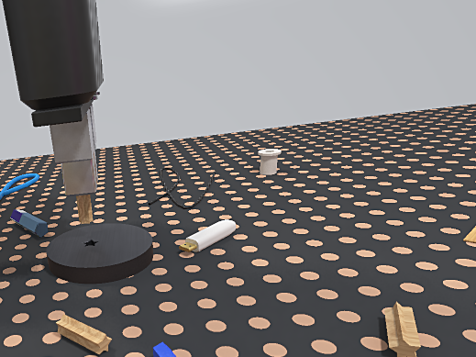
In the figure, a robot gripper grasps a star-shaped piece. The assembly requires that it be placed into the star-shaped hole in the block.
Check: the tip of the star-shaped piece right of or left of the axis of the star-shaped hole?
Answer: left
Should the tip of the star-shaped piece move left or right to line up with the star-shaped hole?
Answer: right
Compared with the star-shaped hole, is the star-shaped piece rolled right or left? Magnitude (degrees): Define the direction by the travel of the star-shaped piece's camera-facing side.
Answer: Can't tell exactly from this view: probably between 4° left and 30° right. I'd look again from closer, or from another side.
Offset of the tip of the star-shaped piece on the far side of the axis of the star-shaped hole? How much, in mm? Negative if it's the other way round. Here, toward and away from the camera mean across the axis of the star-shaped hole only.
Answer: 11.9
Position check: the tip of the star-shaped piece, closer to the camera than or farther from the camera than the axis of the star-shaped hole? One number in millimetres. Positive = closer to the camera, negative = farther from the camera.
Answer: -11.9
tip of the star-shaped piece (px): (86, 222)
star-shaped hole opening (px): (90, 243)
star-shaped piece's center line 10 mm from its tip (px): (84, 206)
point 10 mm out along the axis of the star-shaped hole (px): (88, 228)
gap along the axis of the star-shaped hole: 9.5 mm
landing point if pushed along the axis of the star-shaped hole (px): (87, 236)
